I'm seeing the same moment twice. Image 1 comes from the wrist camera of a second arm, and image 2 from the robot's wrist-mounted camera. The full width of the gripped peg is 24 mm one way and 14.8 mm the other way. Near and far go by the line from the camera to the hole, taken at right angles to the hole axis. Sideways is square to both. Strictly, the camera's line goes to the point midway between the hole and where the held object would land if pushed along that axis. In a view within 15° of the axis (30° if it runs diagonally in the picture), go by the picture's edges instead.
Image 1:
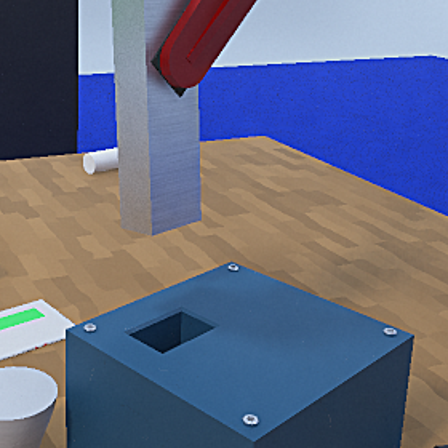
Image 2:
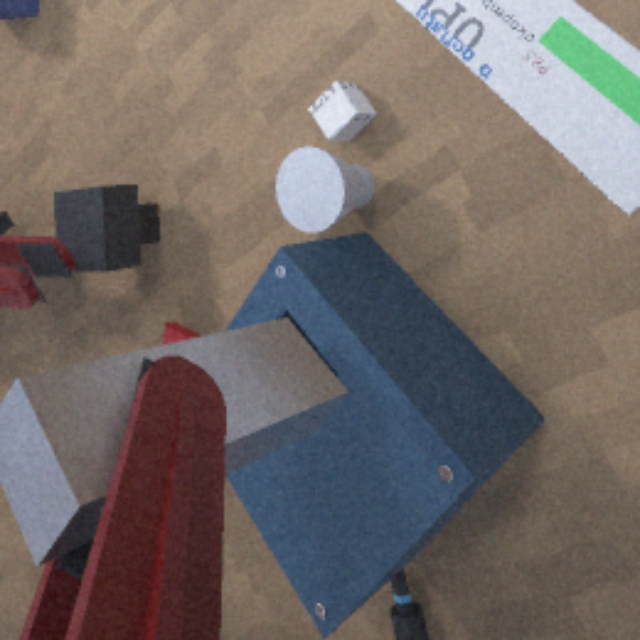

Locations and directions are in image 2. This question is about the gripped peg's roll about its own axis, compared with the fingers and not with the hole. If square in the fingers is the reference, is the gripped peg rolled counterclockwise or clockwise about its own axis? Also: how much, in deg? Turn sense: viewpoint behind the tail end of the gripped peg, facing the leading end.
counterclockwise, 3°
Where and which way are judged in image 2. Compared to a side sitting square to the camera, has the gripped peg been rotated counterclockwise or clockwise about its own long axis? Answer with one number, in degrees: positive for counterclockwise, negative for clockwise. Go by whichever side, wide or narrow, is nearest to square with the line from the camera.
26
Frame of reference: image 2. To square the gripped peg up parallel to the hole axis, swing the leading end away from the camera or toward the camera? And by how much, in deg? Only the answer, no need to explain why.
toward, 6°
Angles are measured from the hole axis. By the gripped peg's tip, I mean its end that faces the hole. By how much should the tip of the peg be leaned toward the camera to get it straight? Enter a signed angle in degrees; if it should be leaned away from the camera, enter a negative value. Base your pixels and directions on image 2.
6°
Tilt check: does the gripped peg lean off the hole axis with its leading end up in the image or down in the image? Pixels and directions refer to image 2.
down
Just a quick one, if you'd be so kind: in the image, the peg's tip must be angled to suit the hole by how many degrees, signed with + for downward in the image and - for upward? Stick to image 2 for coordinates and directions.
-2°
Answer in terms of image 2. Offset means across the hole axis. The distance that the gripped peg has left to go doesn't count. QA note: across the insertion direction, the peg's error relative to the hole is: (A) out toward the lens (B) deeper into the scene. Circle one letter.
A
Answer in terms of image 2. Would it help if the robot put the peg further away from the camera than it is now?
Yes
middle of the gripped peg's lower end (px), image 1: [161, 224]
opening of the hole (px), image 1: [172, 328]
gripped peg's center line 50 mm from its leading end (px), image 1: [156, 76]
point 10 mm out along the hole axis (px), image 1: [173, 300]
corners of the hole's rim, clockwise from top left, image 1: [127, 332], [181, 308], [216, 325], [162, 351]
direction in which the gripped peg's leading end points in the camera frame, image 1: [0.04, 0.98, 0.17]
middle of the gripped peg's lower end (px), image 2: [301, 373]
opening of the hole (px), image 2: [296, 358]
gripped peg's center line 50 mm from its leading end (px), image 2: [165, 419]
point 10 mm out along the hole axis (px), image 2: [276, 366]
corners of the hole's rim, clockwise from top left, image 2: [284, 310], [335, 374], [309, 408], [261, 343]
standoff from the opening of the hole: 27 mm
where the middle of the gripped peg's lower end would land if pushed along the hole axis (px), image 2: [357, 350]
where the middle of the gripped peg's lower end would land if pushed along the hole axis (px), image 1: [159, 295]
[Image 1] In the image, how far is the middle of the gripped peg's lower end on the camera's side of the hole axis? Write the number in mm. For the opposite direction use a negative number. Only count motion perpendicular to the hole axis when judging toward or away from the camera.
-23
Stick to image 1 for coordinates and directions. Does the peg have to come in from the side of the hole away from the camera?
Yes
